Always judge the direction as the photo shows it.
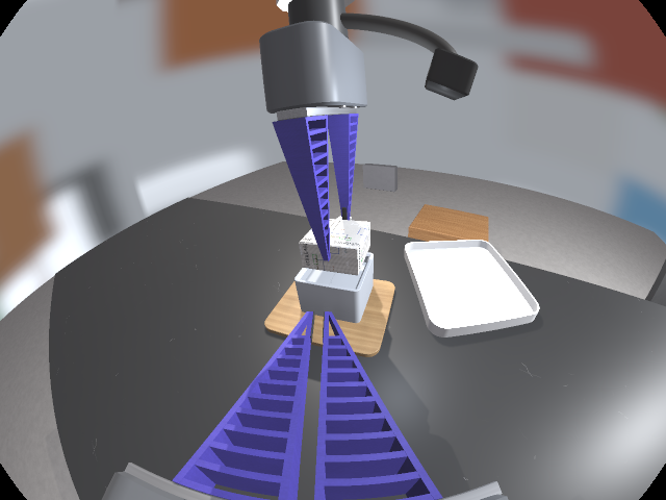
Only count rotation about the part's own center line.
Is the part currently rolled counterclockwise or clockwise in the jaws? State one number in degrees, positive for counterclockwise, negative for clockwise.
0.0
